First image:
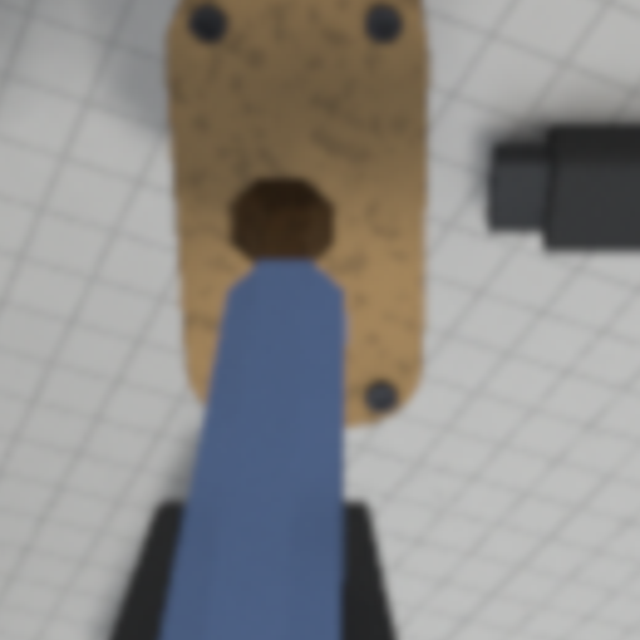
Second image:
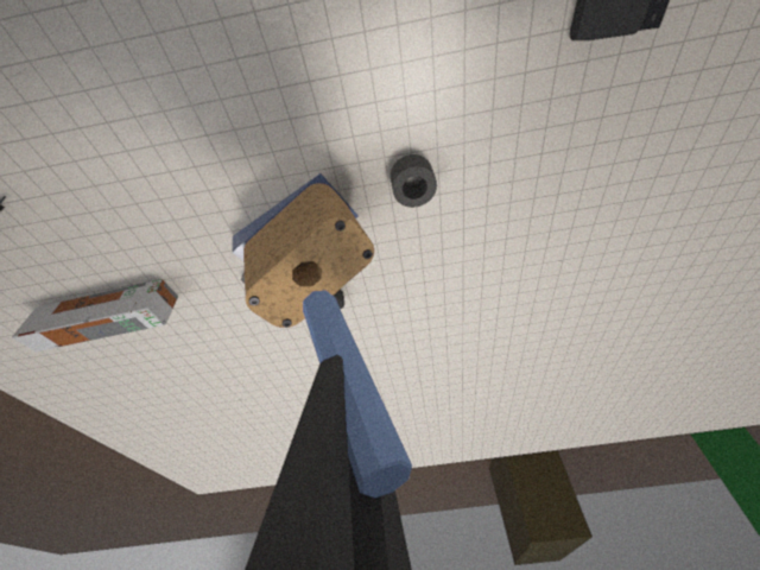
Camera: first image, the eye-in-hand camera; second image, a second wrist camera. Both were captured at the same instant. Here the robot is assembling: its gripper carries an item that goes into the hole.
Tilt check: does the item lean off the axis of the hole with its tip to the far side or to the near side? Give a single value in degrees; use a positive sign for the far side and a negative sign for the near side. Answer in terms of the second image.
+1

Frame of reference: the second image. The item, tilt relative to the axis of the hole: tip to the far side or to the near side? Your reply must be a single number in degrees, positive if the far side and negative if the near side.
+1

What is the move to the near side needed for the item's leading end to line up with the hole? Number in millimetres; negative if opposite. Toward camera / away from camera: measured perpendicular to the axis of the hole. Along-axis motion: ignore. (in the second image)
+1.5

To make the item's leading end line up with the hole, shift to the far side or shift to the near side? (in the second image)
near side
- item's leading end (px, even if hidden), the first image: x=287, y=310
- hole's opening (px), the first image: x=282, y=224
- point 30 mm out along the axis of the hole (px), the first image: x=265, y=353
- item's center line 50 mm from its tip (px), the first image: x=256, y=619
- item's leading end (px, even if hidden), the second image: x=318, y=303
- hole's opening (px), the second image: x=307, y=274
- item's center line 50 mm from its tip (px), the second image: x=354, y=396
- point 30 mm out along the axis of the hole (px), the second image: x=319, y=314
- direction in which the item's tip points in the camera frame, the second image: [-0.35, -0.52, 0.78]
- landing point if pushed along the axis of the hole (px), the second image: x=309, y=276
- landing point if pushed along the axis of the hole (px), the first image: x=296, y=224

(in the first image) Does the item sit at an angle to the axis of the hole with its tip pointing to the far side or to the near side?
far side
